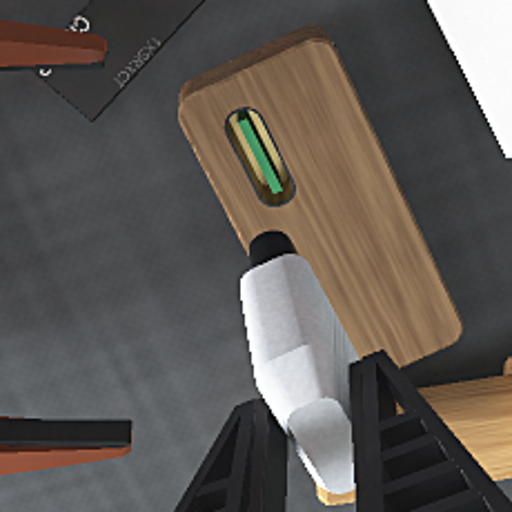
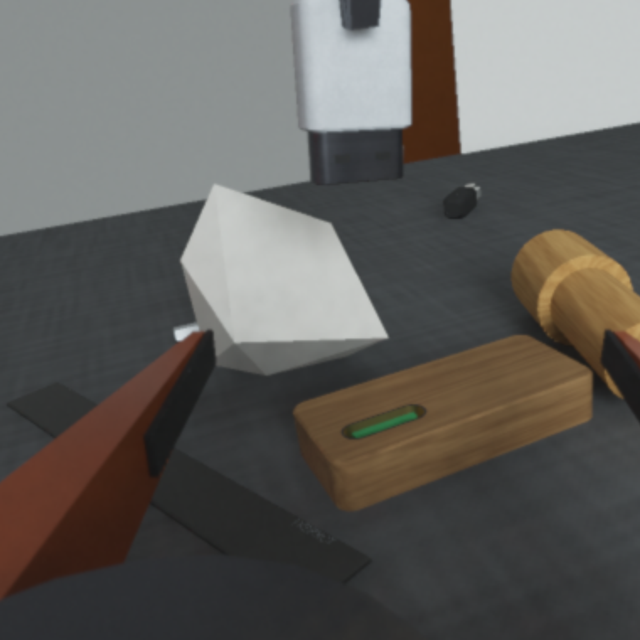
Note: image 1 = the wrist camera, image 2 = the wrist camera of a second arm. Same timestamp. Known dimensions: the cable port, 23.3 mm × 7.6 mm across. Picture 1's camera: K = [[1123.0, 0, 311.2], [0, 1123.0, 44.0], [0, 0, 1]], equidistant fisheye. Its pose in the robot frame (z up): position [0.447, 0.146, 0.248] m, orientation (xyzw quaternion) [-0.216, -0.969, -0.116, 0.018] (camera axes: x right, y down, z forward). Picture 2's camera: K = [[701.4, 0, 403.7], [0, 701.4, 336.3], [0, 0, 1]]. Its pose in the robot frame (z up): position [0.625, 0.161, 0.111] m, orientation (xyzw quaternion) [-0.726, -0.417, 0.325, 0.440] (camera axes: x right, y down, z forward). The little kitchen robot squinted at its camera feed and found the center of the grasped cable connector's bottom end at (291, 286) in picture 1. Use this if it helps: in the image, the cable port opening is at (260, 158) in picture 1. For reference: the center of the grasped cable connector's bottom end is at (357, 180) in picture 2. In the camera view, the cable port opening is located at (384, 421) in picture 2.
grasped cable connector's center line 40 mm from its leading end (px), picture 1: (328, 432)
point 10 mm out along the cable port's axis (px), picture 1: (262, 172)
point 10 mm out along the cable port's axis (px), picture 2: (380, 388)
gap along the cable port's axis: 64.7 mm
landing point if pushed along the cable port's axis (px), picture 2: (388, 416)
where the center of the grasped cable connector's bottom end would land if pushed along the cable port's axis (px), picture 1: (270, 162)
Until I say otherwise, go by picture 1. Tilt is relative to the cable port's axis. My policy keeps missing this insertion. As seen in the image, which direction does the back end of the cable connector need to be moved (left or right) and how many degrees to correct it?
Left, 3 degrees
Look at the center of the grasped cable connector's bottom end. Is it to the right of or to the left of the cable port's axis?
right
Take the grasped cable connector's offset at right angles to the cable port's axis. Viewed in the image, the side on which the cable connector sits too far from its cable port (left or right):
Right
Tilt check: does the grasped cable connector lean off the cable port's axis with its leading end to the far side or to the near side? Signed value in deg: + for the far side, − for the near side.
-5
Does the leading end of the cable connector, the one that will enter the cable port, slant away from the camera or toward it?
toward
